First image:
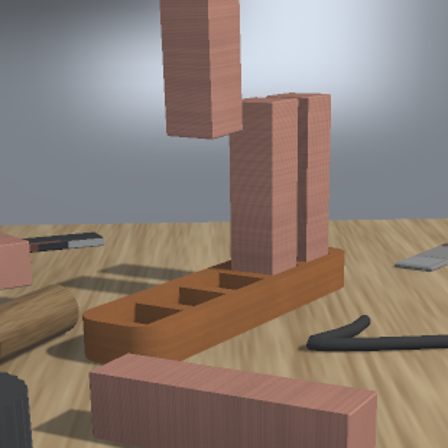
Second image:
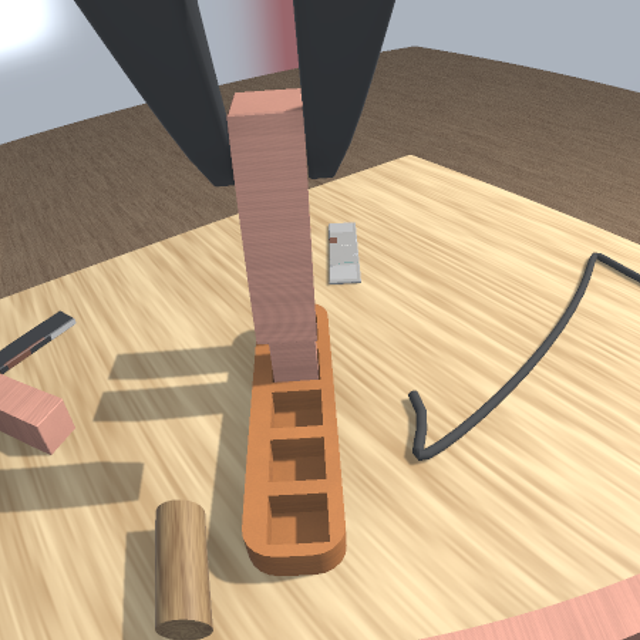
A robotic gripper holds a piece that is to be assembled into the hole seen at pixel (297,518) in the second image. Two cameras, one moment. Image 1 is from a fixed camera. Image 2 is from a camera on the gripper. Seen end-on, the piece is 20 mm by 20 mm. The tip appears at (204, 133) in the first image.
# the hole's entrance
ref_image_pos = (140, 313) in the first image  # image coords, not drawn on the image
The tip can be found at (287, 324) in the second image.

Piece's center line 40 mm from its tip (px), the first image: (200, 16)
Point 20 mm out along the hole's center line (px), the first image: (138, 257)
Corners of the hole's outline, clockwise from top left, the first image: (97, 316), (134, 302), (183, 310), (147, 324)
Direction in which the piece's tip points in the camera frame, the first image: [0.03, 0.91, 0.42]
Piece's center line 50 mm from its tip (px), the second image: (274, 196)
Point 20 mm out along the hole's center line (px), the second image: (292, 486)
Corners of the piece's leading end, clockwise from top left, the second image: (260, 308), (313, 305), (315, 341), (258, 344)
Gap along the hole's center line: 58.4 mm
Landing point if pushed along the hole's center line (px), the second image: (300, 435)
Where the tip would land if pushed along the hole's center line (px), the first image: (208, 290)
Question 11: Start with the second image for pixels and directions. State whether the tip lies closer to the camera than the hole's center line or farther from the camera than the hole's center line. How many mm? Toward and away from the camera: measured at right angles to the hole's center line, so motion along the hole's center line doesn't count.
Farther, 40.5 mm
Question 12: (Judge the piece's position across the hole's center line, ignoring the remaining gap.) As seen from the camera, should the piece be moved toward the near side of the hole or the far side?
near
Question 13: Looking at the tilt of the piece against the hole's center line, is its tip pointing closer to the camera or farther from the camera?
Farther
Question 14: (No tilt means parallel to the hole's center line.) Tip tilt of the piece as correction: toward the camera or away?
As correction, the tip should be tilted 3.6° toward the camera.
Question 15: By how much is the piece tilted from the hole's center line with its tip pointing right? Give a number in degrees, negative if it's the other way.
-0.8
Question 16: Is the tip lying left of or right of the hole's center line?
Right
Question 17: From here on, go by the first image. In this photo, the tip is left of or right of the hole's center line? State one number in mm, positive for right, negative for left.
25.2
